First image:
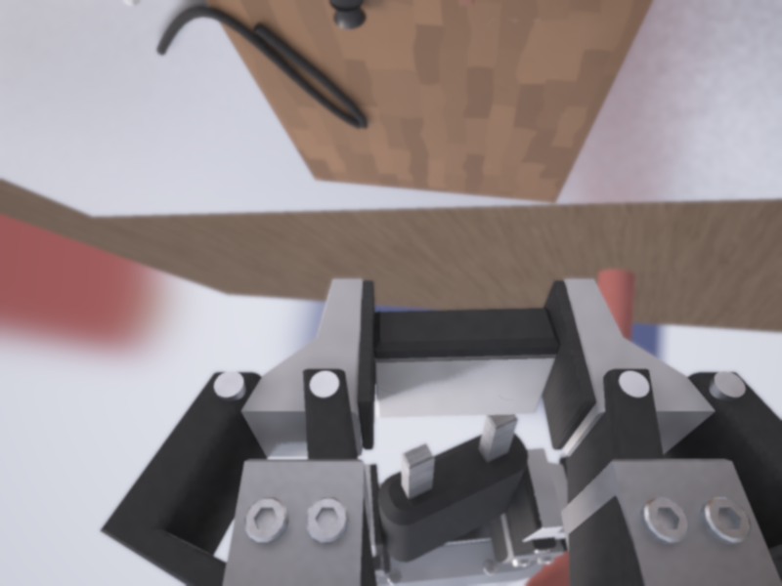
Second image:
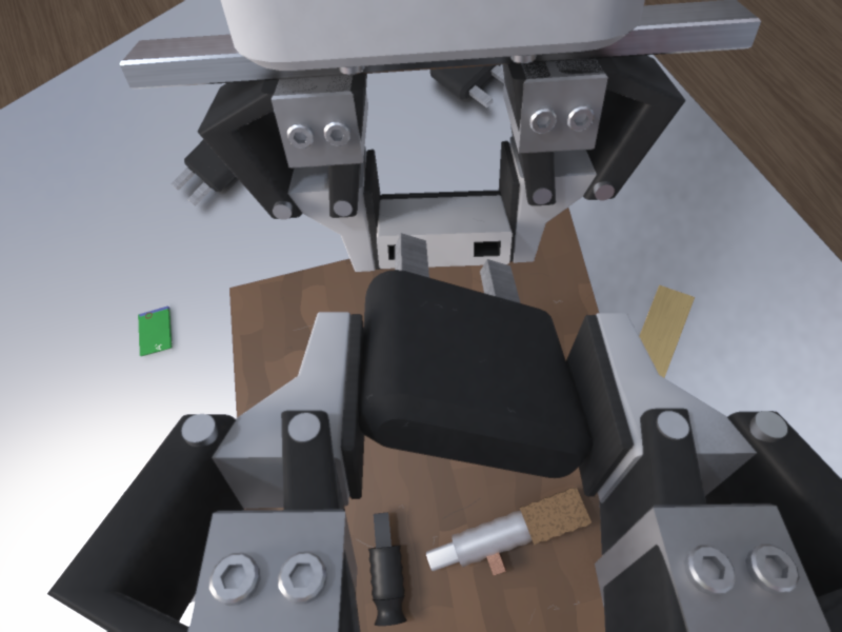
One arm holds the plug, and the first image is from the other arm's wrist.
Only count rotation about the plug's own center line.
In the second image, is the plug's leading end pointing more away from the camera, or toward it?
Away

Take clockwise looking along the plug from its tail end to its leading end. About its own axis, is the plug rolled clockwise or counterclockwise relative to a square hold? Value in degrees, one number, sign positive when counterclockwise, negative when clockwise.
-19
